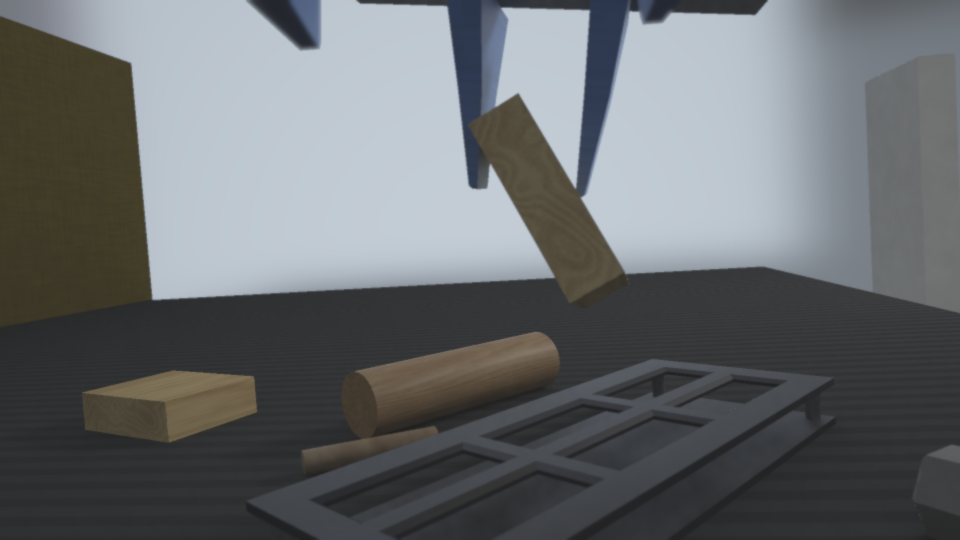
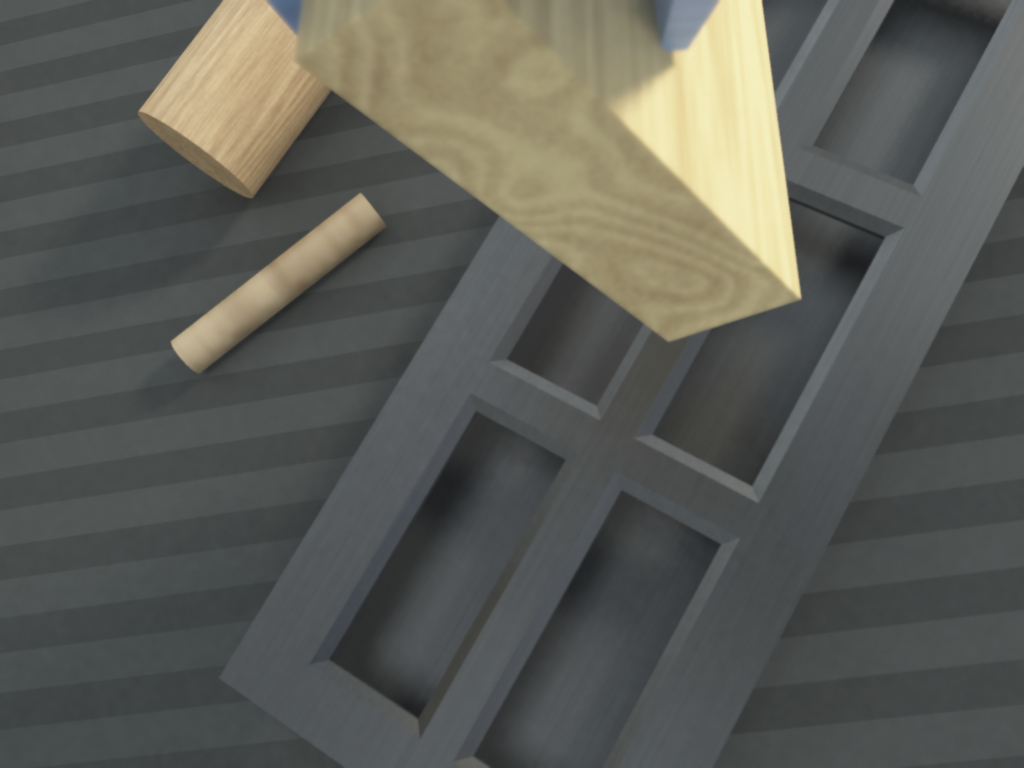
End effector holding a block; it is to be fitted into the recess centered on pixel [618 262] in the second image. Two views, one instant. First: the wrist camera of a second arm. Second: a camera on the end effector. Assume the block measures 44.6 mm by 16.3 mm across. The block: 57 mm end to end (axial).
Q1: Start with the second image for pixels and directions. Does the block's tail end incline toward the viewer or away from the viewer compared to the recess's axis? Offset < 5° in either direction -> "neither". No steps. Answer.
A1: Away

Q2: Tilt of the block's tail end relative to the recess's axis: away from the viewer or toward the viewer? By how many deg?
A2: Away, 10.3°

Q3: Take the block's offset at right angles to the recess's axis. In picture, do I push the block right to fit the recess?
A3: No

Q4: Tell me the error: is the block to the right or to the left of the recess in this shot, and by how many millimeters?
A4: To the right, 15.0 millimeters

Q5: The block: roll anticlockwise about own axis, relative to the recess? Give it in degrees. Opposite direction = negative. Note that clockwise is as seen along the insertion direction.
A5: +33.9

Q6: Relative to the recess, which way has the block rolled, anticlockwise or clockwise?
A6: Anticlockwise

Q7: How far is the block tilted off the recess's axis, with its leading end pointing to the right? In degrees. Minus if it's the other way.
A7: +26.9

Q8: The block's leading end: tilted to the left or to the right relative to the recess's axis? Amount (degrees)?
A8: Right, 26.9°

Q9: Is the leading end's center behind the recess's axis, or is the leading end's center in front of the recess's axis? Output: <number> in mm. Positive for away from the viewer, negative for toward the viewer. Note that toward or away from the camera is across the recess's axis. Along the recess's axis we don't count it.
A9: -5.3

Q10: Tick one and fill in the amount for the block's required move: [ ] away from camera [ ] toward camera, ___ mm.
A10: Away from camera, 5.3 mm
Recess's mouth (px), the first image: [560, 420]
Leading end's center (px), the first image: [602, 292]
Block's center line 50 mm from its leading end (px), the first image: [519, 149]
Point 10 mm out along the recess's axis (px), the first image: [558, 388]
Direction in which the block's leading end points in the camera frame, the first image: [0.47, 0.86, -0.20]
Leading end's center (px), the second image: [716, 162]
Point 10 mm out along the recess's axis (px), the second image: [612, 237]
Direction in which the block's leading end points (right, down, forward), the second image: [0.62, 0.35, 0.71]
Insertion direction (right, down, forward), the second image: [0.19, 0.27, 0.94]
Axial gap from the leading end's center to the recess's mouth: 39.0 mm
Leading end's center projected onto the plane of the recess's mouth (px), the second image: [714, 281]
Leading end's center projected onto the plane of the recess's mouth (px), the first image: [610, 425]

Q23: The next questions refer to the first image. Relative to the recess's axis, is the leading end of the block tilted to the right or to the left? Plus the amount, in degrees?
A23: Right, 26.2°

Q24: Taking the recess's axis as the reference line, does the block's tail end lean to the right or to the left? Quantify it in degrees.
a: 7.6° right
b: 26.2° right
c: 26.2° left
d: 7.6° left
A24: c

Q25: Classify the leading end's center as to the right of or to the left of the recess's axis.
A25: Right
